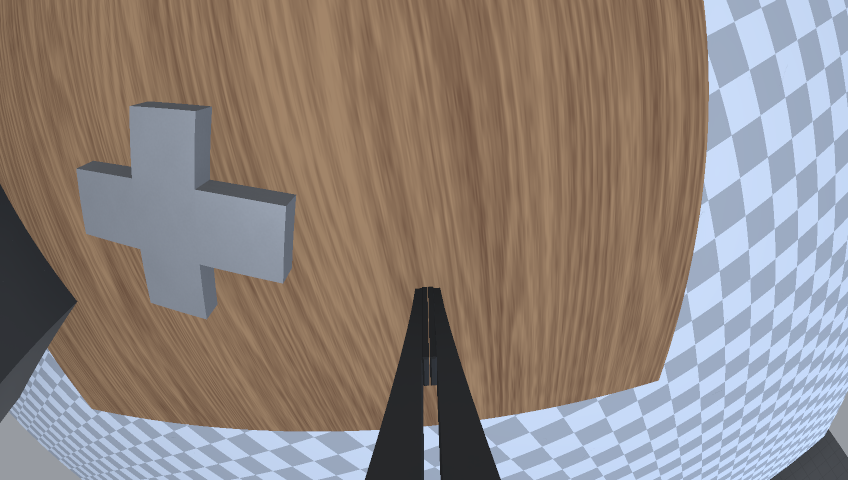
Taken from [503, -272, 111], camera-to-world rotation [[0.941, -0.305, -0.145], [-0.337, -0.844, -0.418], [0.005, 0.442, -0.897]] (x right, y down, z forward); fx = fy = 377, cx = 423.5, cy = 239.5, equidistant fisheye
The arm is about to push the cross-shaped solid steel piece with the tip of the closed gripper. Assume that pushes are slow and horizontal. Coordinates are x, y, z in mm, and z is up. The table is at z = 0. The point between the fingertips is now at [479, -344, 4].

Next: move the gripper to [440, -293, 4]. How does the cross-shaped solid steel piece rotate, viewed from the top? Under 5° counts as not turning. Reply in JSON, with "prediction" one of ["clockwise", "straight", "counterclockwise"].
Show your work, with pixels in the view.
The push goes from [428, 299] to [259, 205].
In the view, it goes mostly left.
The center of mass is at [172, 215].
The push's line passes above the center of mass.
Pushing left, above the center of mass, turns it counterclockwise.
Answer: {"prediction": "counterclockwise"}

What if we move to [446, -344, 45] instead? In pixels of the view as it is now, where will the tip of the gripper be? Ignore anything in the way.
[321, 411]
